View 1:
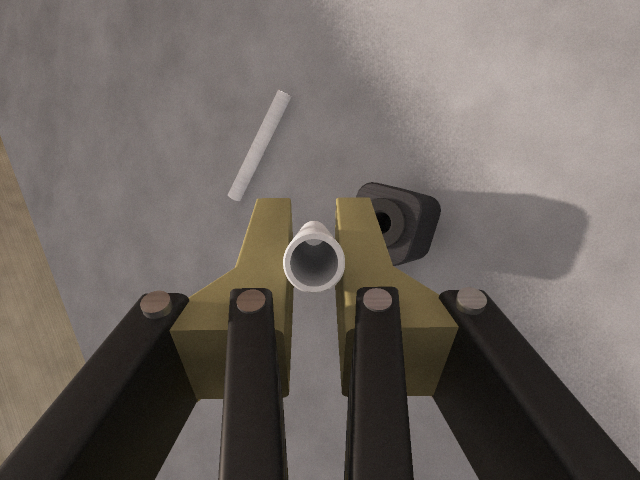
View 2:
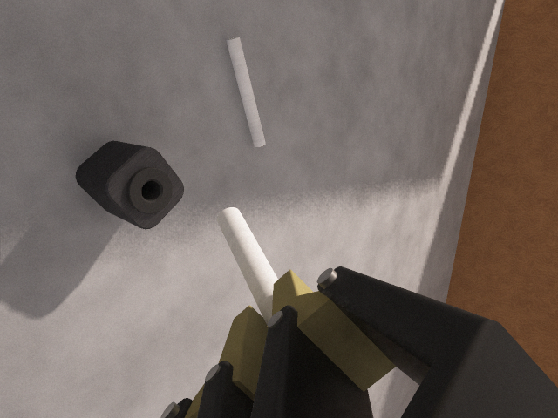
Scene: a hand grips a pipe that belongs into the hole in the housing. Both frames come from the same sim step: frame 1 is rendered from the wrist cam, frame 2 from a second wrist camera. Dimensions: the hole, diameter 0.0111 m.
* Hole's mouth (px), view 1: (379, 223)
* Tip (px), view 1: (313, 234)
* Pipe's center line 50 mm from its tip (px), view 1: (314, 246)
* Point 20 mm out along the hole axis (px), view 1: (364, 223)
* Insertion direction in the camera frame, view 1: [0.48, -0.04, 0.88]
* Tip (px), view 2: (228, 217)
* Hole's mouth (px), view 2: (152, 191)
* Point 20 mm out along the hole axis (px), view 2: (172, 198)
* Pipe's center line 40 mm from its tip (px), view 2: (267, 290)
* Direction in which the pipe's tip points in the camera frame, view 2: [-0.42, -0.60, 0.68]
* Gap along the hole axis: 69 mm
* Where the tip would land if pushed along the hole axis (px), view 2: (145, 188)
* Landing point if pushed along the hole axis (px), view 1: (380, 230)

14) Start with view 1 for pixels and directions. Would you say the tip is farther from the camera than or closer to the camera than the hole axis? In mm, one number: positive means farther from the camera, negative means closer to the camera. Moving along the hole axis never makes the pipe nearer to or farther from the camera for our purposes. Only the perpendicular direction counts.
0

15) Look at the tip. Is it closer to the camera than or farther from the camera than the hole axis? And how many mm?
0 mm

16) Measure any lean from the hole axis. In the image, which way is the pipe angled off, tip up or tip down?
Tip up

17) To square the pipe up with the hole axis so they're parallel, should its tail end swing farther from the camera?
Yes

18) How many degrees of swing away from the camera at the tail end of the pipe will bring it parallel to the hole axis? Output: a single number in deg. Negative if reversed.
29

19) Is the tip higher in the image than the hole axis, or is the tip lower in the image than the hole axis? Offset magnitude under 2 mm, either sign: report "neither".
Lower

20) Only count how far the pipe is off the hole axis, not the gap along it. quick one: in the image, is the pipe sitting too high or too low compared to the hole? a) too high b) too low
b
